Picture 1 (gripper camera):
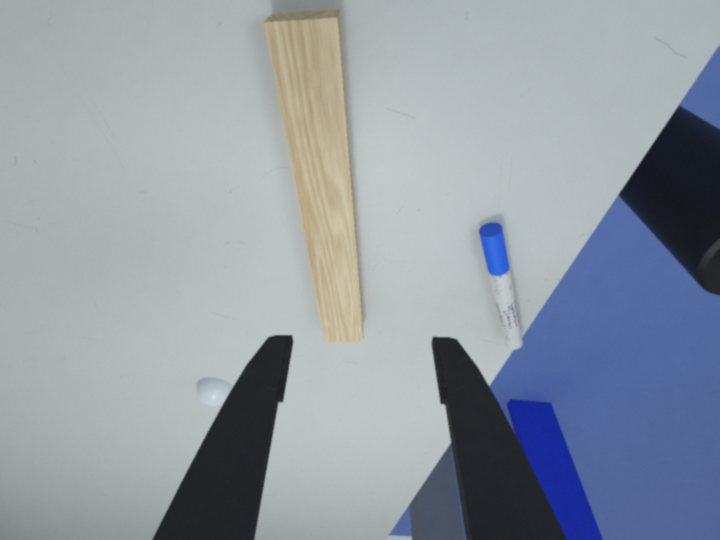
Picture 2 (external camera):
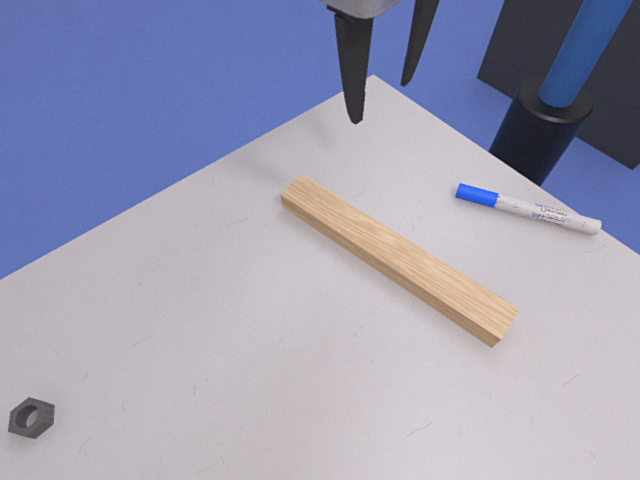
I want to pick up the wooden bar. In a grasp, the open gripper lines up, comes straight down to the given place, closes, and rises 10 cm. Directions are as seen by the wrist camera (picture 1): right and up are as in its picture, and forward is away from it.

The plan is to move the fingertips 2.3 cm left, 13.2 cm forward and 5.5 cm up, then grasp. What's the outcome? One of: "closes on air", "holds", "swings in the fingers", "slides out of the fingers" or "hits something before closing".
holds

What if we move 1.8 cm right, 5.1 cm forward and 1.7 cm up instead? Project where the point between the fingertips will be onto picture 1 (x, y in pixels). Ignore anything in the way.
(398, 286)

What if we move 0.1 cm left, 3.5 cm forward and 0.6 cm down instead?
(359, 338)

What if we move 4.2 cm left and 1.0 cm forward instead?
(254, 334)

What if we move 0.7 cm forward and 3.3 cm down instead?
(362, 423)

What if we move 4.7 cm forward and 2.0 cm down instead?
(361, 363)

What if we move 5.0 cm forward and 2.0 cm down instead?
(361, 361)

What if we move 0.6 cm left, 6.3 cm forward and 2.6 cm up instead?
(350, 267)
